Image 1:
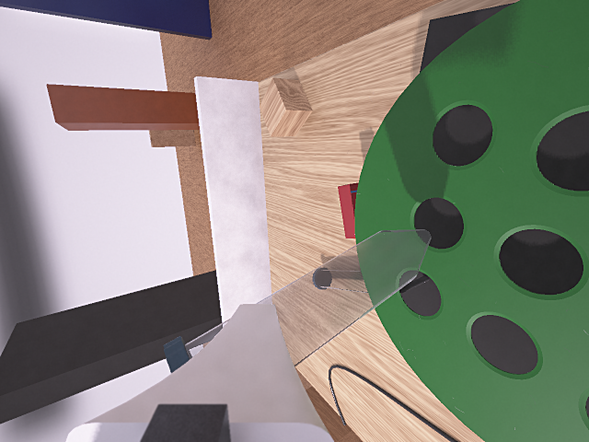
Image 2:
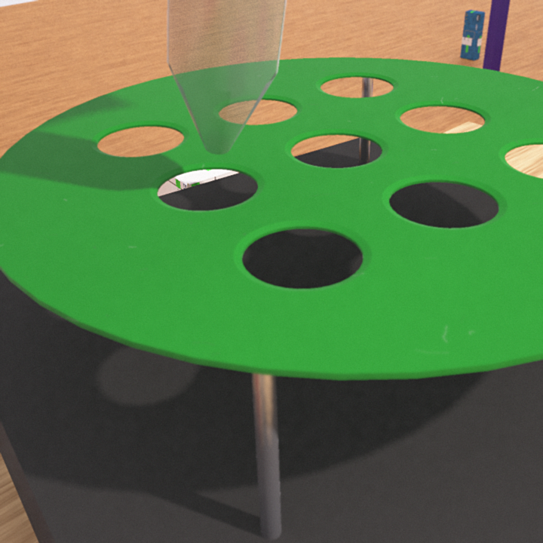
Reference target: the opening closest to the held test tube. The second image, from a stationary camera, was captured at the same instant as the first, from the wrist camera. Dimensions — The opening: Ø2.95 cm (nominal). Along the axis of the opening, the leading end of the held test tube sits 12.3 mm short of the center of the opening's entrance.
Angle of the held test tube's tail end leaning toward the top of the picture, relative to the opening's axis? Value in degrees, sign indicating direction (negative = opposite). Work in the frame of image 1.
-11
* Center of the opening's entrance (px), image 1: [436, 223]
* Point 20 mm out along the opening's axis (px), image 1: [414, 230]
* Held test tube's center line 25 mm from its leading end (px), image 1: [394, 255]
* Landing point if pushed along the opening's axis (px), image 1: [438, 231]

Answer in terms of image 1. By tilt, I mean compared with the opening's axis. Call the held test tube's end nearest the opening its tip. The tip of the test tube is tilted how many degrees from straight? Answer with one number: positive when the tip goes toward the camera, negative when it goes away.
+8°

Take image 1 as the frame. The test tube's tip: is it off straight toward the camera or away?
Toward, by 8°.
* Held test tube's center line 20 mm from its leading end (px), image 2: [221, 82]
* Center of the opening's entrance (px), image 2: [207, 185]
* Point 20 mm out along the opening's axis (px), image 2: [201, 119]
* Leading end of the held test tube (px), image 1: [425, 235]
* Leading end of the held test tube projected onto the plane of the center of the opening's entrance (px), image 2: [220, 187]

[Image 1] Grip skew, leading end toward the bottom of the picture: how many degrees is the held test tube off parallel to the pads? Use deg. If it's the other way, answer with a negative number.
-14
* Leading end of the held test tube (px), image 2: [217, 147]
